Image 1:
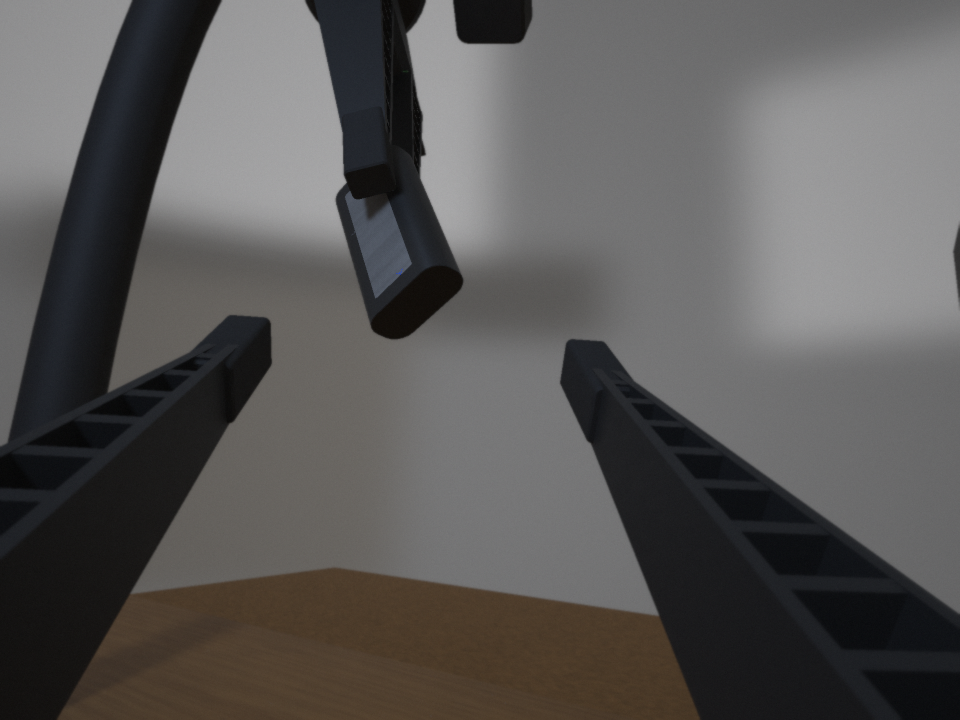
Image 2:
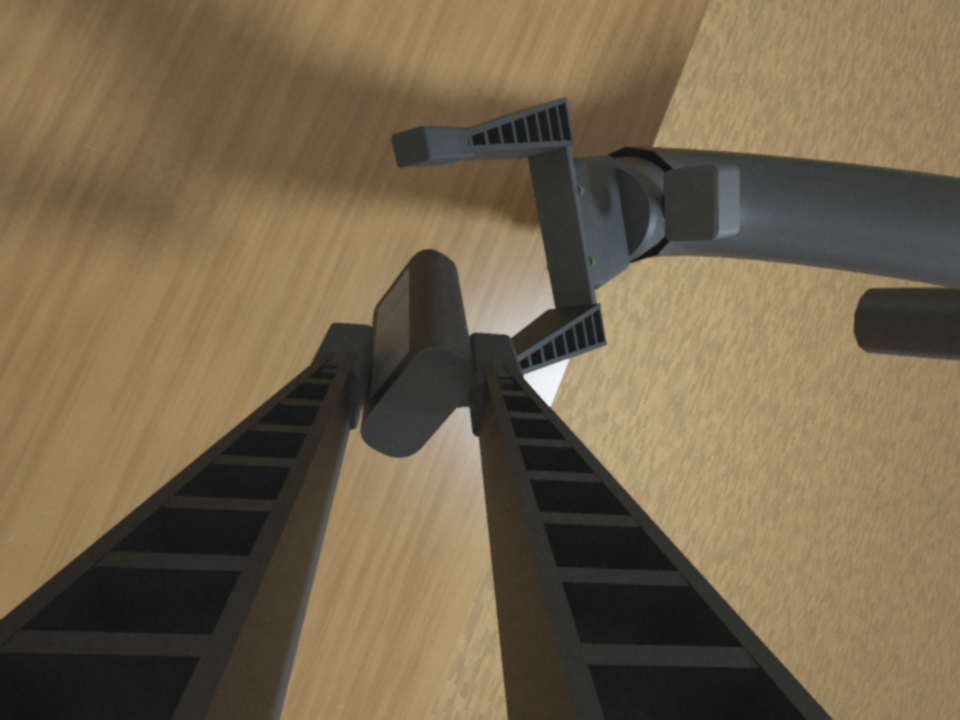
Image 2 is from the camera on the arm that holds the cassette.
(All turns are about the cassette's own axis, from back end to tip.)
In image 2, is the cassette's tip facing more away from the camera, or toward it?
away
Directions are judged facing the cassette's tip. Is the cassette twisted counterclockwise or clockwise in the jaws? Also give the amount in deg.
32° counterclockwise
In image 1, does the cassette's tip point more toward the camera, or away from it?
toward
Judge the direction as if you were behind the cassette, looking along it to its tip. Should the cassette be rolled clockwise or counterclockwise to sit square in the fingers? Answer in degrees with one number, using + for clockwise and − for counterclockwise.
-32
